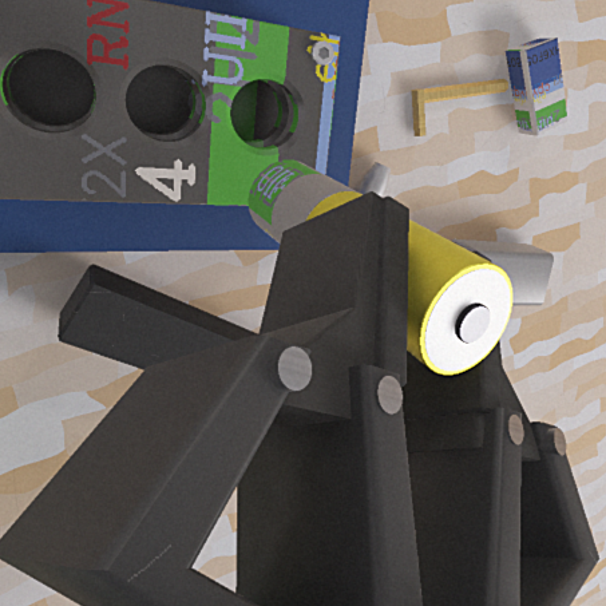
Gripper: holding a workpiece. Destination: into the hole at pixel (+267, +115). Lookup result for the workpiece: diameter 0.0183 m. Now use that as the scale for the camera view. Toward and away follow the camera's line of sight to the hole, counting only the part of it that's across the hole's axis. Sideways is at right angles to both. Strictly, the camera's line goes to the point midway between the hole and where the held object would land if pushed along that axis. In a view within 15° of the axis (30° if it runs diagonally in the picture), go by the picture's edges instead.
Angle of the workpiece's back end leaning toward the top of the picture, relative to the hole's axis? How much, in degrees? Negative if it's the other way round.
-1

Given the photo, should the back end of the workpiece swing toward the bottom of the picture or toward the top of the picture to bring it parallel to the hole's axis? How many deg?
Up, 1°

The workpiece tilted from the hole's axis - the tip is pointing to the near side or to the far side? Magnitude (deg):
Near side, 8°

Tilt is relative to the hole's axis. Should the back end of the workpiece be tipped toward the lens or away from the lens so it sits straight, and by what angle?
Toward the lens, 8°

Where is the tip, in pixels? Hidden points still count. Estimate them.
(284,197)

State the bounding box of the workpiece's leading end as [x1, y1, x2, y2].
[247, 159, 319, 233]

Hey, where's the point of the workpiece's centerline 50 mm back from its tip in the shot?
(409,280)

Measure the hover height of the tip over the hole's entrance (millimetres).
33 mm

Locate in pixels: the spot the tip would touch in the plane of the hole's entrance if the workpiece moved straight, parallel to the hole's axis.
(249,173)
